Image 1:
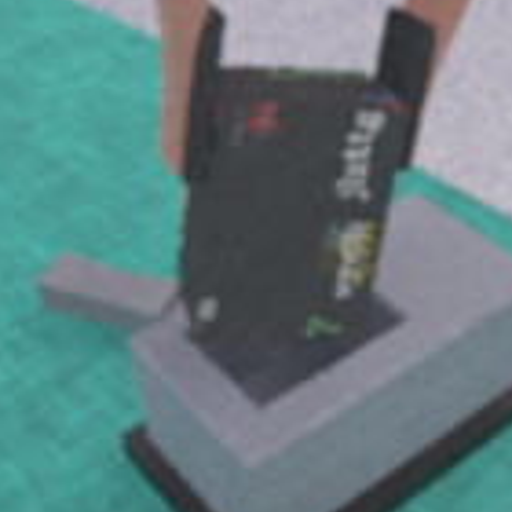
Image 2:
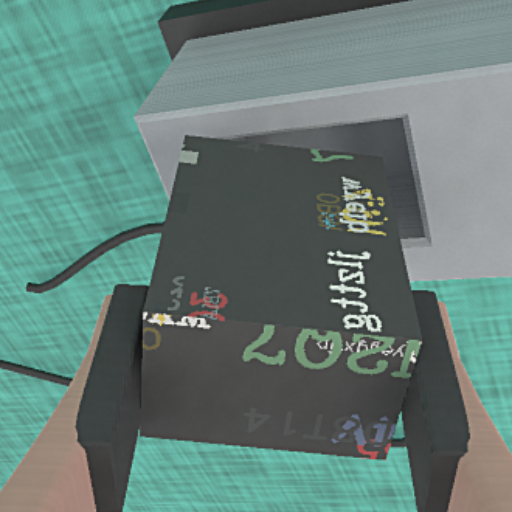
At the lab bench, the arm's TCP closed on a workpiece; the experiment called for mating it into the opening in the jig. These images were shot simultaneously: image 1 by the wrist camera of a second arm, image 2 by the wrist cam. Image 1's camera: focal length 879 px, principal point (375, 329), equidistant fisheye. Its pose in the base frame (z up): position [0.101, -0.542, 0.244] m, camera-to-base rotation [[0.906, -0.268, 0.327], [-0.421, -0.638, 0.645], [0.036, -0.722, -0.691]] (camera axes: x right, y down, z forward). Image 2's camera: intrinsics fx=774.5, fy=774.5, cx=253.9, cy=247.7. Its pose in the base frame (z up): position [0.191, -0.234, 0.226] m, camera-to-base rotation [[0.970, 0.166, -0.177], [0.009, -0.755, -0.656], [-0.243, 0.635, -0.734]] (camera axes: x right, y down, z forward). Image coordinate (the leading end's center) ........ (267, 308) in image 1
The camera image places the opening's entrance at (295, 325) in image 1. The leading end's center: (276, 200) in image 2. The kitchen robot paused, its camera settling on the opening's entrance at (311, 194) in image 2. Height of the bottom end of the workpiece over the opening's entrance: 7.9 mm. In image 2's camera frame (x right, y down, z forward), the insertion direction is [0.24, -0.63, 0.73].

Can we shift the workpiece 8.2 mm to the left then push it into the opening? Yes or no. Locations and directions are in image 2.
No. That move goes the wrong way. Swing the workpiece's back end 10° to the left and 9° away from the viewer, pivoting on its leading end. Twist it 22° anticlockwise, as seen from its back end. Shift the workpiece 8.2 mm to the right. Then slide it straight in.
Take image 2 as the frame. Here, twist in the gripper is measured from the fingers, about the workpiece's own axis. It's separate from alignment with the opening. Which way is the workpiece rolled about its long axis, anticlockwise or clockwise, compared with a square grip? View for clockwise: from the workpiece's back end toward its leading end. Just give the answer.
Clockwise
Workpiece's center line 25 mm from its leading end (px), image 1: (277, 234)
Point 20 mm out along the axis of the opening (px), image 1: (293, 274)
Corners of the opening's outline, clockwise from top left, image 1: (186, 332), (325, 258), (404, 318), (260, 404)
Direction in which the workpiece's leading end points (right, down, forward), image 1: [-0.18, 0.83, 0.53]
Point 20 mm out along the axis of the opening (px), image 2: (296, 240)
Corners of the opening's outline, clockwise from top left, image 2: (196, 146), (401, 121), (424, 241), (237, 253)
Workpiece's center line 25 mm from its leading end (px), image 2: (275, 255)
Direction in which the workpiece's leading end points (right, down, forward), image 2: [0.03, -0.57, 0.82]
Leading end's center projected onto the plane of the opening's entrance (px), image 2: (282, 183)
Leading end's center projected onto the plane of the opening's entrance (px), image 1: (268, 327)
